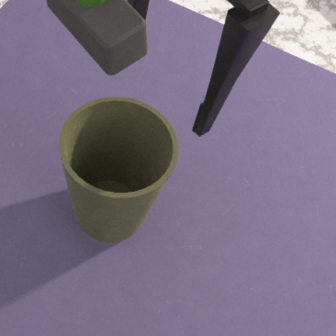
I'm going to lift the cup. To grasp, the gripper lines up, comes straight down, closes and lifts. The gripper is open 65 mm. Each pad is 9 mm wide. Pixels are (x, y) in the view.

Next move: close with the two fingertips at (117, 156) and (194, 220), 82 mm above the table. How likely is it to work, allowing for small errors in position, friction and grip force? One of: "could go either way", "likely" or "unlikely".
likely
